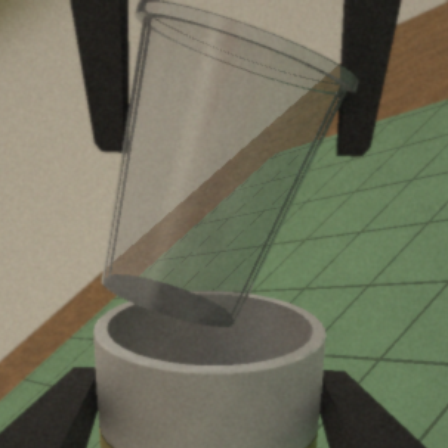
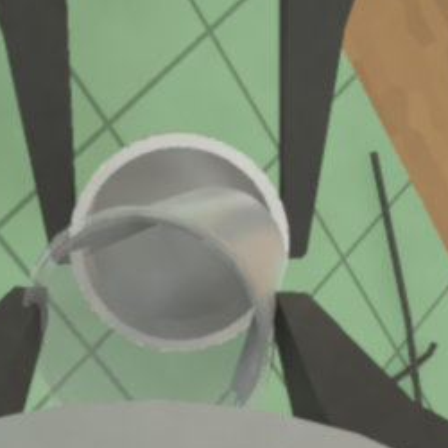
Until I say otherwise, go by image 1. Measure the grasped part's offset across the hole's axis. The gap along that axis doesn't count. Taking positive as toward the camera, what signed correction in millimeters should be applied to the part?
+1.4 mm

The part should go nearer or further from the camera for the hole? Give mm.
Nearer, 1.4 mm.

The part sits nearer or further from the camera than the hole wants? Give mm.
Further, 1.4 mm.

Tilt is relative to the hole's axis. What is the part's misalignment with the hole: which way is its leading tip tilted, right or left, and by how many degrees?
Left, 17 degrees

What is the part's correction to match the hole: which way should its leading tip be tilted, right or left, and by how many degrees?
Right, 17 degrees

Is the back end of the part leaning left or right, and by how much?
Right, 17°

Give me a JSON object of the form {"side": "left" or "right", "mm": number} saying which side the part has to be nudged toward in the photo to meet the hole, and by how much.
{"side": "right", "mm": 8.1}

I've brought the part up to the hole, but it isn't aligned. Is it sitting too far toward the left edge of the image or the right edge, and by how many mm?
The left edge, 8.1 mm

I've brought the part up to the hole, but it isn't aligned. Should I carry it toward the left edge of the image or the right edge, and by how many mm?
The right edge, 8.1 mm

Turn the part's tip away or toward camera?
away
